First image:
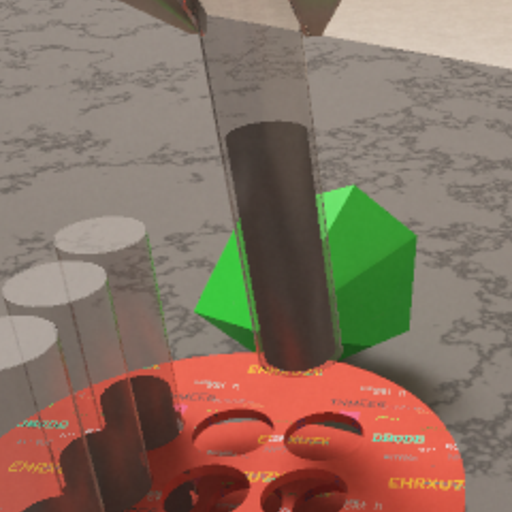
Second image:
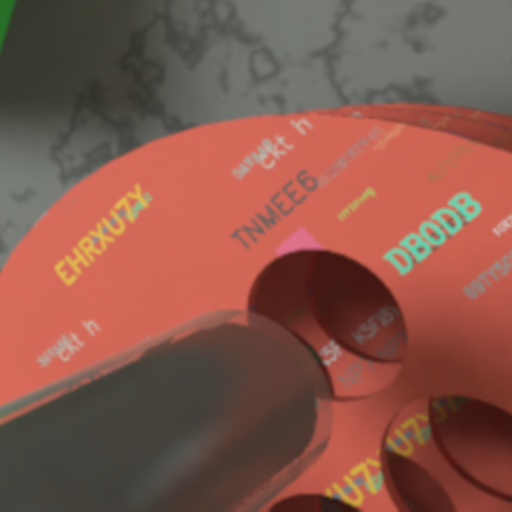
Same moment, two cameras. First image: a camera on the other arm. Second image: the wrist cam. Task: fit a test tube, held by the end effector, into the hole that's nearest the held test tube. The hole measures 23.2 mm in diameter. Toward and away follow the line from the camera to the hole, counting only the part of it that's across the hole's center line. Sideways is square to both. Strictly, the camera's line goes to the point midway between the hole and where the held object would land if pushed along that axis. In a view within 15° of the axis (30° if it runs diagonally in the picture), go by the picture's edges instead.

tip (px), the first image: (301, 356)
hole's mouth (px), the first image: (323, 435)
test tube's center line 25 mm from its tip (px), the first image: (288, 275)
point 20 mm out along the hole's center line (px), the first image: (318, 378)
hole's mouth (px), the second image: (323, 324)
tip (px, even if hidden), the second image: (247, 391)
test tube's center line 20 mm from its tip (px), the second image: (180, 432)
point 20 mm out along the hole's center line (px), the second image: (276, 350)
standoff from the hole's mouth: 28.3 mm
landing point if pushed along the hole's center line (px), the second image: (316, 350)
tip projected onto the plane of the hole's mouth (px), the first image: (309, 439)
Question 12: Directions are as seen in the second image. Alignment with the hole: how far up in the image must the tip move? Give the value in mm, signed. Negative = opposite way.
+2.7
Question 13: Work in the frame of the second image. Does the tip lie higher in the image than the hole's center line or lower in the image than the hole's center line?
lower
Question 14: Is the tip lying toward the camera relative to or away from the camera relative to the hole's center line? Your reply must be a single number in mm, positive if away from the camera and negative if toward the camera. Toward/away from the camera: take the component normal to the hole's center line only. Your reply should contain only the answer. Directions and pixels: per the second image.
+3.4
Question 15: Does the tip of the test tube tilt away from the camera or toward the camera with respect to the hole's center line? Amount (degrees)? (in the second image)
toward, 2 deg
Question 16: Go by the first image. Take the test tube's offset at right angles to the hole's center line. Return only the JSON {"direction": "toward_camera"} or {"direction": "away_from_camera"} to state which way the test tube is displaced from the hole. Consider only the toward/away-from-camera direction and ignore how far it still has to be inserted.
{"direction": "toward_camera"}
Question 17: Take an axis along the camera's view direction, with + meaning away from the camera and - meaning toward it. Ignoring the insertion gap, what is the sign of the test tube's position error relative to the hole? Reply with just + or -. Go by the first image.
-
